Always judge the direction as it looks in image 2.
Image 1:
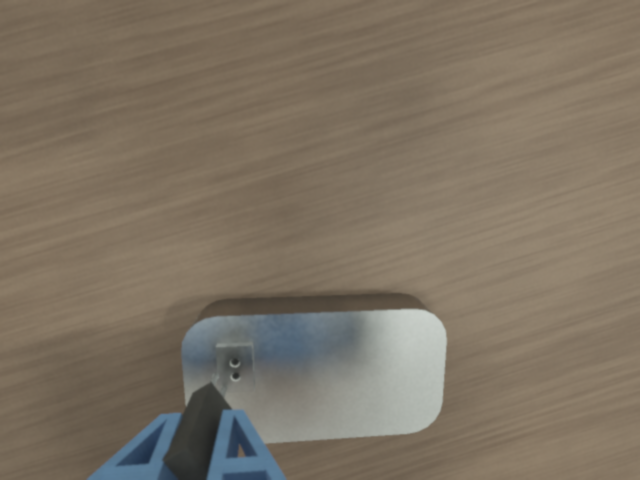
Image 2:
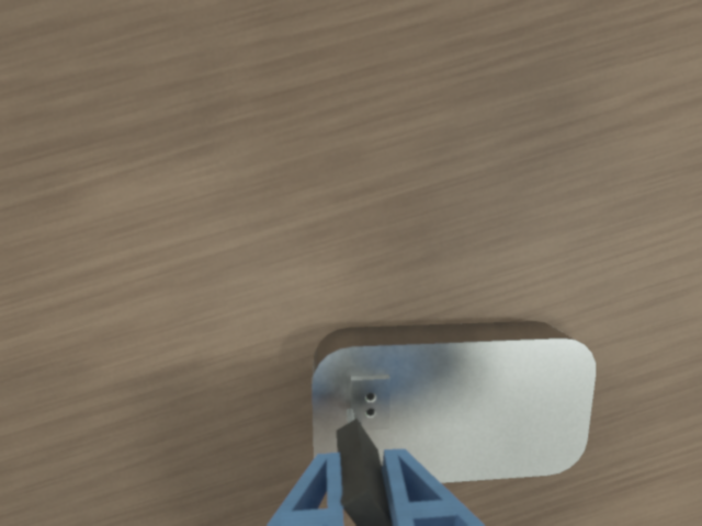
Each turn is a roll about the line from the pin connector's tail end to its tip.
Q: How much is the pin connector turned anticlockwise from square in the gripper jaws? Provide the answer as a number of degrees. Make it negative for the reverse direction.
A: +31
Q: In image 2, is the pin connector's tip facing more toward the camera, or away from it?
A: Away
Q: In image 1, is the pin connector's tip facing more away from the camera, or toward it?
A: Away
